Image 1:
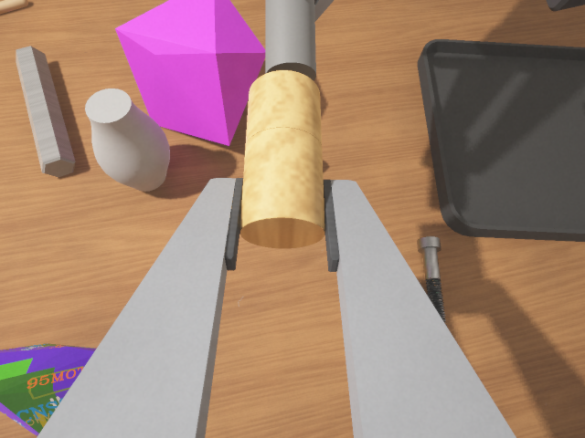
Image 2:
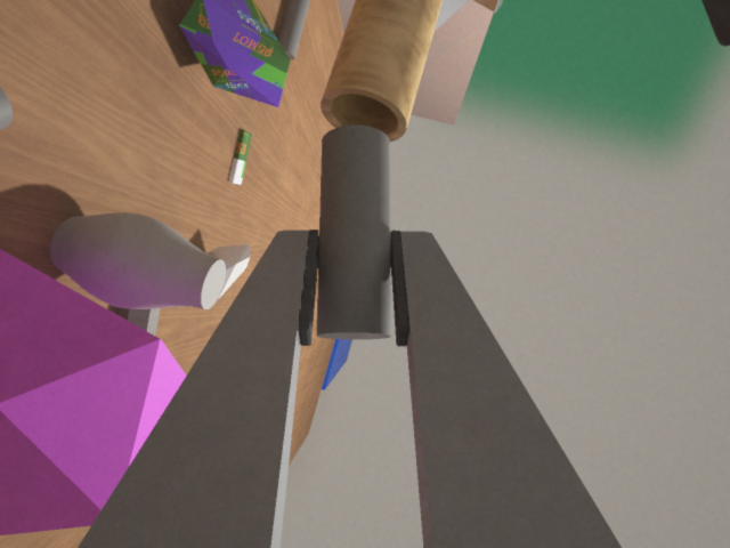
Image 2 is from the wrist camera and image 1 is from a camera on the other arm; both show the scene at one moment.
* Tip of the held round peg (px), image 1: (290, 76)
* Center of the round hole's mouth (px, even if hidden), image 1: (284, 97)
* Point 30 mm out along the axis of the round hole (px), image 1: (285, 28)
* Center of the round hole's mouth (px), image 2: (363, 117)
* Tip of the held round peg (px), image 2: (355, 142)
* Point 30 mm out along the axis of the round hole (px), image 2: (328, 230)
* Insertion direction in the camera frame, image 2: [0.27, -0.93, 0.25]
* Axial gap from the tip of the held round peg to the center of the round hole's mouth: 8 mm
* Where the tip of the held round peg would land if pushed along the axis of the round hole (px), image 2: (364, 113)
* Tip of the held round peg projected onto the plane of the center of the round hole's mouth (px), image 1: (290, 96)
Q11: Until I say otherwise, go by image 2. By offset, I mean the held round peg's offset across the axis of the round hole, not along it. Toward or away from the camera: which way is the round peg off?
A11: Toward the camera
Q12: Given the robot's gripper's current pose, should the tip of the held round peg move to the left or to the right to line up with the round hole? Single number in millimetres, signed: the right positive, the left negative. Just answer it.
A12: 0
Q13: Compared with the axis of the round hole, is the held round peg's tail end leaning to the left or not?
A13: No
